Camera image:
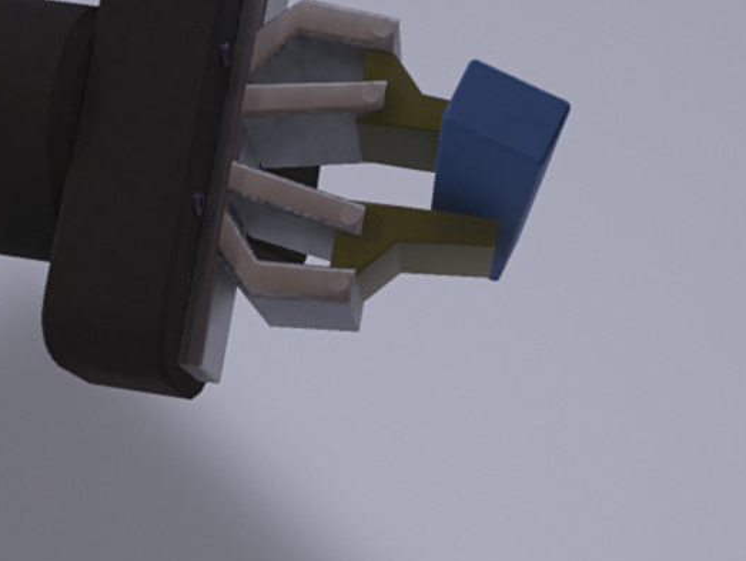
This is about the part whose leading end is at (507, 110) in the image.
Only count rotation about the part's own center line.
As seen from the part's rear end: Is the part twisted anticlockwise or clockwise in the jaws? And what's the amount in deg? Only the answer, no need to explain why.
Anticlockwise, 16 degrees
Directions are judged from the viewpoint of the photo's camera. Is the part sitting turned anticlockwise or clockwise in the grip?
Clockwise
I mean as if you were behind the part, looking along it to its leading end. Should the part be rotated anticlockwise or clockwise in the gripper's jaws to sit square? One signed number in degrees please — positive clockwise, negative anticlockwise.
+16
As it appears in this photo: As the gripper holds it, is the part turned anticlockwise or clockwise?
Clockwise
